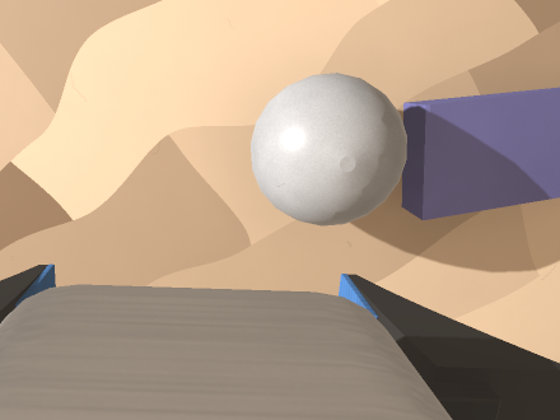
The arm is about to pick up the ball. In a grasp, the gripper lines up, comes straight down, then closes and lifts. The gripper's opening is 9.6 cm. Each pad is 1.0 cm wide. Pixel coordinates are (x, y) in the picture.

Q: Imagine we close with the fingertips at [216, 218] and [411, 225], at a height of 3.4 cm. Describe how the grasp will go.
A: A finger catches its edge, and pushes it aside.
